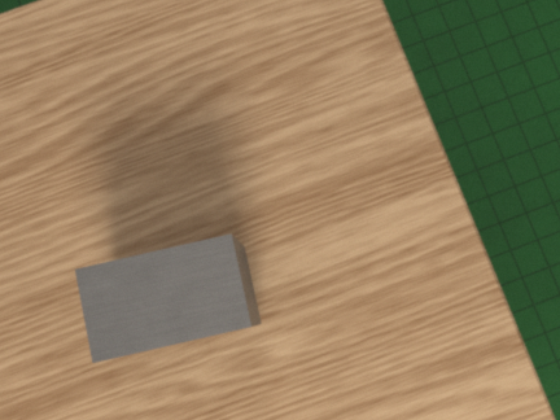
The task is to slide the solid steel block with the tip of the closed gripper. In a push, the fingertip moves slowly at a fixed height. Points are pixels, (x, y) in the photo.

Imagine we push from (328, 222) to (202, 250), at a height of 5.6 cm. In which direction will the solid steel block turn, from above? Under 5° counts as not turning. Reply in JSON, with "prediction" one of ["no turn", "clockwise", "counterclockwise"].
{"prediction": "counterclockwise"}
